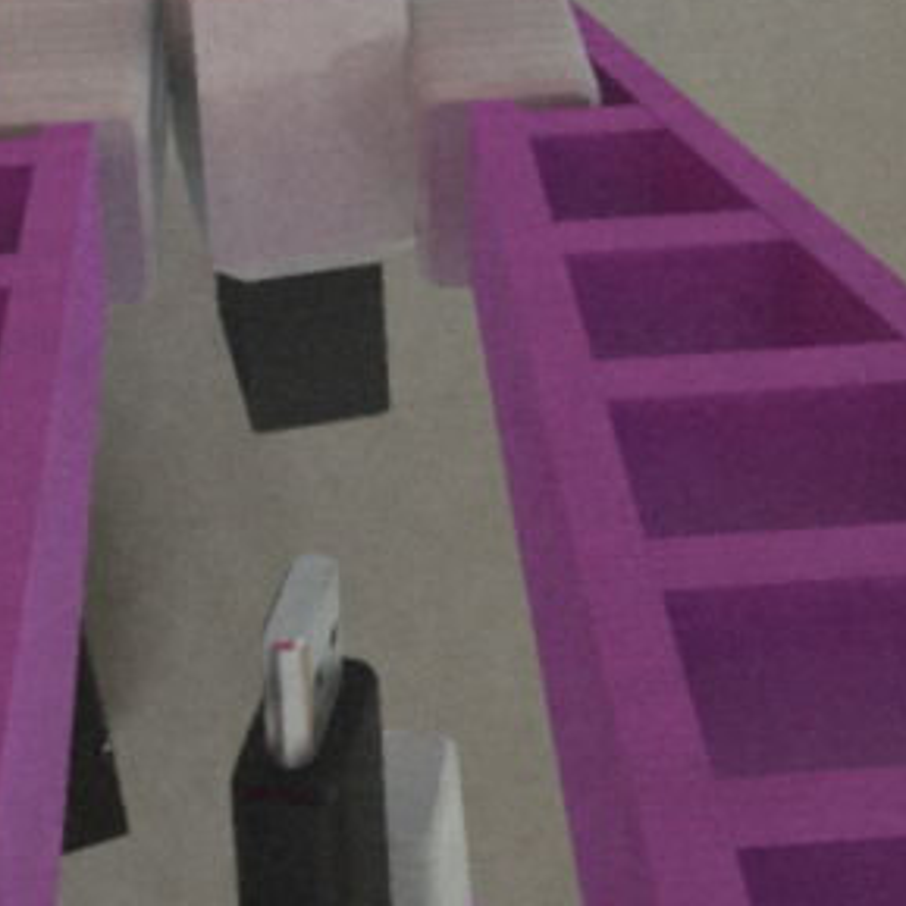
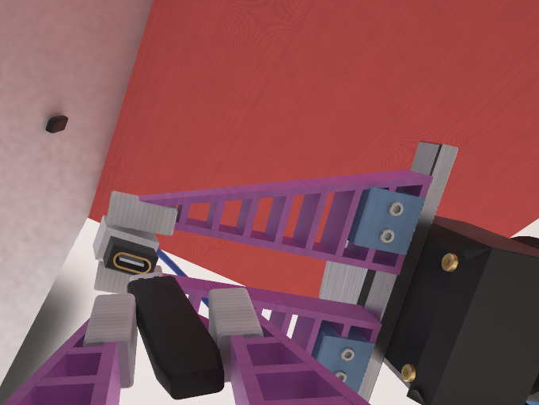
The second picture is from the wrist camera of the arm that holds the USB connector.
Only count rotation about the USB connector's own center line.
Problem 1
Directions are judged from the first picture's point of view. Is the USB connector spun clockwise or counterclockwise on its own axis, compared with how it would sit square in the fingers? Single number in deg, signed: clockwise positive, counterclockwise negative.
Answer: 0

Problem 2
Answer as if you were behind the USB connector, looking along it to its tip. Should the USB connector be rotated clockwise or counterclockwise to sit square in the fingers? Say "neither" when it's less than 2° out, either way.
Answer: neither

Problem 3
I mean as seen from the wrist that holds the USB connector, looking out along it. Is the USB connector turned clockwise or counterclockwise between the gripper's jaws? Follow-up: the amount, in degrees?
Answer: 0°
